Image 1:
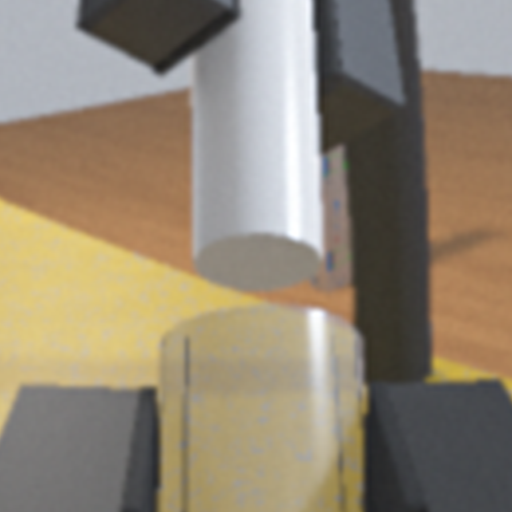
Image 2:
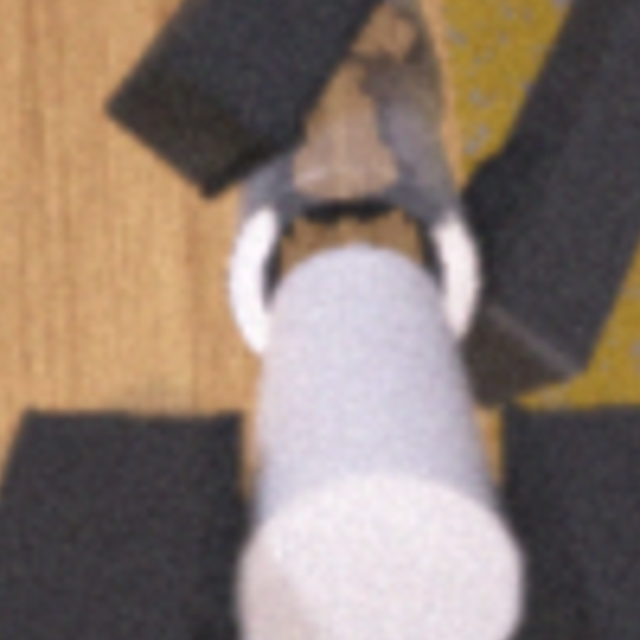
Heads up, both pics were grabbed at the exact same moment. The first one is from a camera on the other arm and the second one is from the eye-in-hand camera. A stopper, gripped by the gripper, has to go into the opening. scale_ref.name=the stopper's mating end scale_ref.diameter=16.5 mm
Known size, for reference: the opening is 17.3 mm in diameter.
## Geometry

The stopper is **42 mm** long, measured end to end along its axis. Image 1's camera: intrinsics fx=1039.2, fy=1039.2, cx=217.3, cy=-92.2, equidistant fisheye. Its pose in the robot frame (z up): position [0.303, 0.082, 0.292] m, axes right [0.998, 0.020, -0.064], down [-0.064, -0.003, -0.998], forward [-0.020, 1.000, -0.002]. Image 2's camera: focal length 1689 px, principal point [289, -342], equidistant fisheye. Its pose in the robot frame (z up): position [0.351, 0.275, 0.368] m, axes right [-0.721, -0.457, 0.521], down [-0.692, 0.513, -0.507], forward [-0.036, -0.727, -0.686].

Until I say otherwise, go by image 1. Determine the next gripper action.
It's lined up and straight, so push it straight in.
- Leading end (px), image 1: [258, 263]
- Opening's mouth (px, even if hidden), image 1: [259, 344]
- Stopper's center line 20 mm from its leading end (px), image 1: [254, 130]
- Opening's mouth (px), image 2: [353, 284]
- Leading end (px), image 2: [357, 330]
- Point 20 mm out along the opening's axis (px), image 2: [361, 376]
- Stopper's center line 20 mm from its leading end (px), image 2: [366, 436]
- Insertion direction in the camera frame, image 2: [0.00, -0.02, 1.00]
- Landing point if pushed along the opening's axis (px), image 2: [353, 284]
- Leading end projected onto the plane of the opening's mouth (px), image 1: [259, 344]
